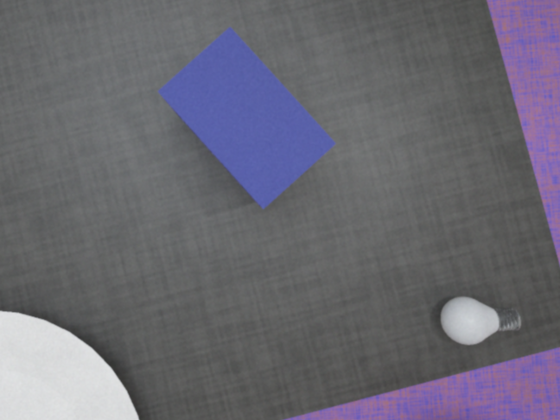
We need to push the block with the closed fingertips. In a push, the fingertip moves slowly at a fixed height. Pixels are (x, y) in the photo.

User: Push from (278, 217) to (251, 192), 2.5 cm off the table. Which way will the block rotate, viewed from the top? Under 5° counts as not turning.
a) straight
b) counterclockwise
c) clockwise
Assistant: c
